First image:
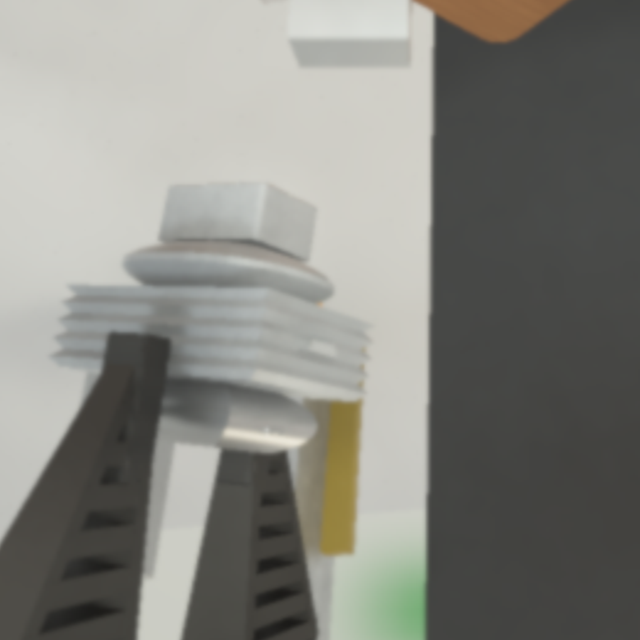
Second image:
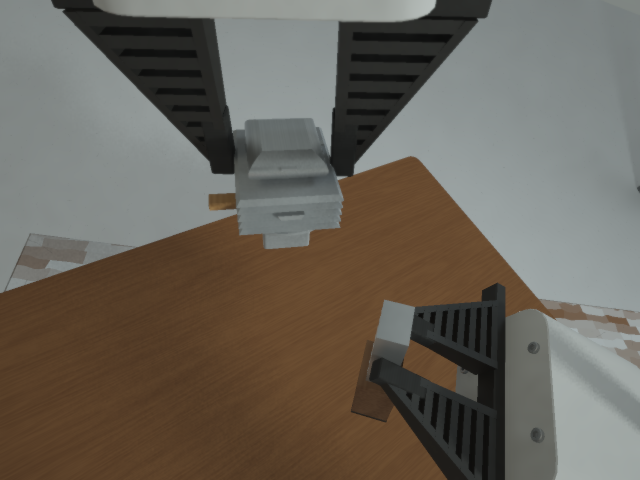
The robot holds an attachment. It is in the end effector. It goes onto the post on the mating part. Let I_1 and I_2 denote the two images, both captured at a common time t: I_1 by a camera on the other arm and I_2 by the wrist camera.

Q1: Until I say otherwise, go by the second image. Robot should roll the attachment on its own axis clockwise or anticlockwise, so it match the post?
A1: clockwise
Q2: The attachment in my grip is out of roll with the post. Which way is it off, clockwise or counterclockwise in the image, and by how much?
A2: Counterclockwise, by 26°.
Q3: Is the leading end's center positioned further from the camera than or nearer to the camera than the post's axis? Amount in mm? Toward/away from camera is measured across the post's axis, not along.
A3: 33.7 mm further
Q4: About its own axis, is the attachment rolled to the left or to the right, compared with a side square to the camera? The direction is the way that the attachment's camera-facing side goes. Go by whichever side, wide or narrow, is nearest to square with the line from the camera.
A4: right
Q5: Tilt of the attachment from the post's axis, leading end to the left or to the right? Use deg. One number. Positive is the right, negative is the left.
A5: -4
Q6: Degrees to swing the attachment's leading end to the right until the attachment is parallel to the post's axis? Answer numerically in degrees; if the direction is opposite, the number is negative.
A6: 4
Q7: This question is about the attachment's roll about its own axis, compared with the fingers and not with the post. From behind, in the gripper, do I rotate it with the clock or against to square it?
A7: with
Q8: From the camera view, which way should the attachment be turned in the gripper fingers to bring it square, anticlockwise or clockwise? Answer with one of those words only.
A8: clockwise
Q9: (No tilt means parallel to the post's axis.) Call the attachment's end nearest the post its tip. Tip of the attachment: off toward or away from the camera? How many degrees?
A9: Toward, 5°
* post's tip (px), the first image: x=351, y=53
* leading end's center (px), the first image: x=244, y=197
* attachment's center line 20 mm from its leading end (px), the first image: x=224, y=307
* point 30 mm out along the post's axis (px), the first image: x=344, y=276
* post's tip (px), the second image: x=396, y=321
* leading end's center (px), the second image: x=283, y=227
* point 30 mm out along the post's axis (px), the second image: x=410, y=276
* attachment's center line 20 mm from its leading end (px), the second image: x=283, y=189
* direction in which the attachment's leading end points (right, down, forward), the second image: [-0.07, 0.68, 0.73]
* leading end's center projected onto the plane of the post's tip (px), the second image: x=285, y=241
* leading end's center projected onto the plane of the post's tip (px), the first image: x=247, y=150
